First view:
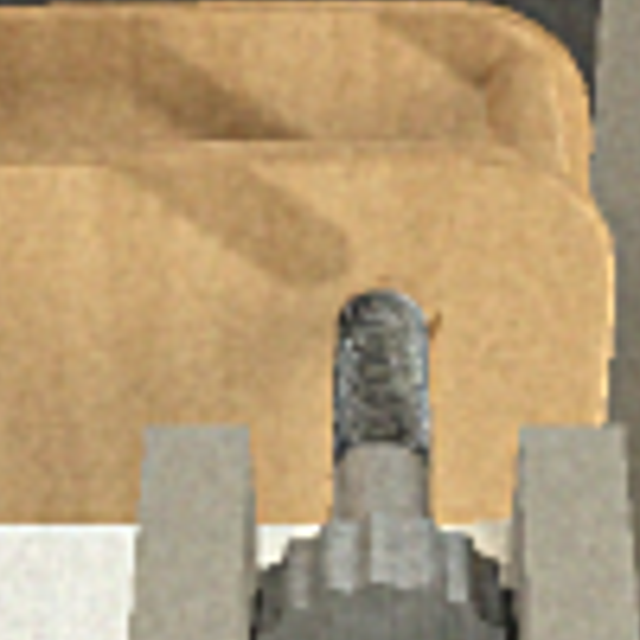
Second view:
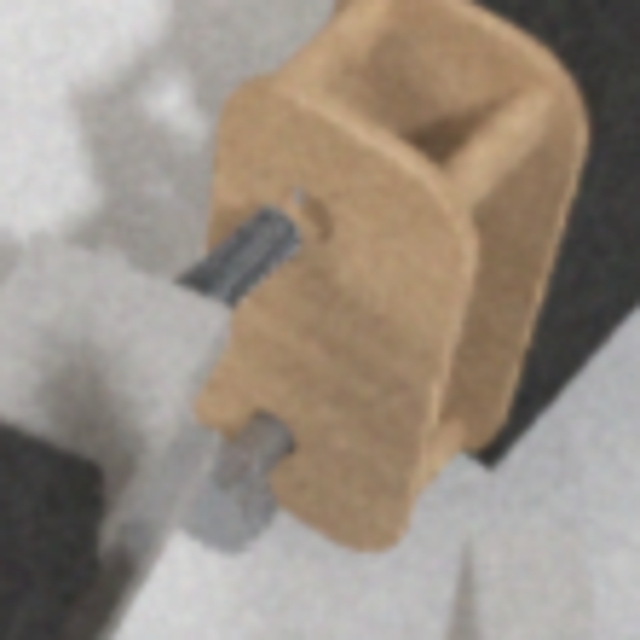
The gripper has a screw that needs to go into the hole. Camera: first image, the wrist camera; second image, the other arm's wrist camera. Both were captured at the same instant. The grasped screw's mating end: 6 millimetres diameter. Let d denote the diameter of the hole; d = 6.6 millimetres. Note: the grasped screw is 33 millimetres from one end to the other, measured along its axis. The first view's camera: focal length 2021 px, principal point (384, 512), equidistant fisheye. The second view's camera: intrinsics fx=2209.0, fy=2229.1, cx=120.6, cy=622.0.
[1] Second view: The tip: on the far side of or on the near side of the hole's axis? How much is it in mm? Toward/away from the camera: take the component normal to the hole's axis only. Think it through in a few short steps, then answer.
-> The second view: tip at (280, 227), hole at (306, 214)
The first view: tip at (381, 324), hole at (391, 316)
Let g be the gap along the axis, d the offset away from the second view's camera, and s the offset downward in the second view
s ≈ -0.9 mm
In the second view it looks 2.8 mm out along the axis: 0.82 g + 0.58 d = 2.8
In the first view it looks -0.7 mm across the axis (right is positive): -0.91 d - 0.42 s = -0.7
Solving: g = 2.6 mm, d = 1.2 mm
So: Far side, 1.2 mm
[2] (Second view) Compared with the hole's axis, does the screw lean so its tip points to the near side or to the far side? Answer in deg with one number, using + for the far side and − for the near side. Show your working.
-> If it were straight, the screw would be seen about 55° from end-on
It's seen about 56° from end-on
Its tail end leans 56 - 55 = 1° to the far side, so its tip points to the near side
So: -1
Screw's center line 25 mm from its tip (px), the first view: (382, 579)
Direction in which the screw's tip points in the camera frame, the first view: [0.00, -0.63, 0.78]
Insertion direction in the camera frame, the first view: [0.00, -0.66, 0.75]
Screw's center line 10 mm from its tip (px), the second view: (217, 283)
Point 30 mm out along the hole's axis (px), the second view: (121, 395)
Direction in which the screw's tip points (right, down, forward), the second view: [0.66, -0.63, 0.41]
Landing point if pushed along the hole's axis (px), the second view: (296, 213)
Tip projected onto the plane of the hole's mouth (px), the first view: (381, 300)
